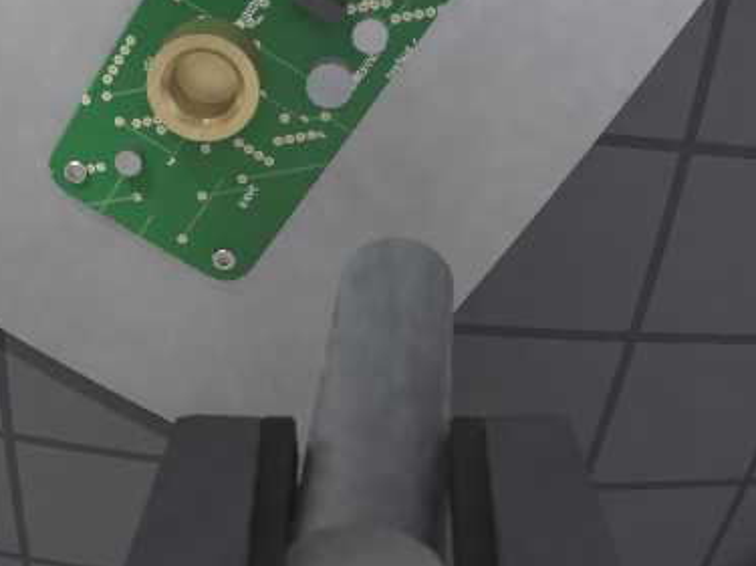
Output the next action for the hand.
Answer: Swing the held rod's tail end 6° to the right and 5° nearer to the camera, pivoting on its tip. Move the held rod 25.9 mm to the left and 5.6 mm further from the camera. Then guide it straight in.

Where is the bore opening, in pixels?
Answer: (202, 88)

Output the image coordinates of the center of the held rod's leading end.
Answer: (396, 284)

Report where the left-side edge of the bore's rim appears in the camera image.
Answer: (167, 83)

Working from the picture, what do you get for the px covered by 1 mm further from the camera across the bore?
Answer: 6.0

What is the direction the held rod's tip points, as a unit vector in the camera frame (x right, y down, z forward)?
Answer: [0.09, -0.37, 0.92]

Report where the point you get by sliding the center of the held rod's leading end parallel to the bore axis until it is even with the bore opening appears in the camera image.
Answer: (372, 78)

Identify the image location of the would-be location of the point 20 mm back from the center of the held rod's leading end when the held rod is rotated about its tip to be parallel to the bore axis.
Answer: (412, 419)

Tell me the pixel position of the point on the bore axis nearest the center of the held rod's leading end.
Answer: (126, 296)
